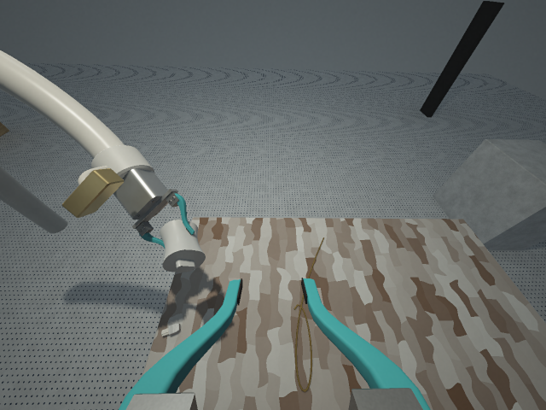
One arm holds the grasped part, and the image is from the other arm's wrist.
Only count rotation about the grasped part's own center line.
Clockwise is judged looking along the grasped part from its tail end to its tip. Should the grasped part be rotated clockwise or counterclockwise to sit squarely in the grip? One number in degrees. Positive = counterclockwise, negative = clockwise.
11

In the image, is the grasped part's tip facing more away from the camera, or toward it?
Toward

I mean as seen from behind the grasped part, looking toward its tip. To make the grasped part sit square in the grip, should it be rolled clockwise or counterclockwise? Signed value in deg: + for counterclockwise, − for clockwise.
11

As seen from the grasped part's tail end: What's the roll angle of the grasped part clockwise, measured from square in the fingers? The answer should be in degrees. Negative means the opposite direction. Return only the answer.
11
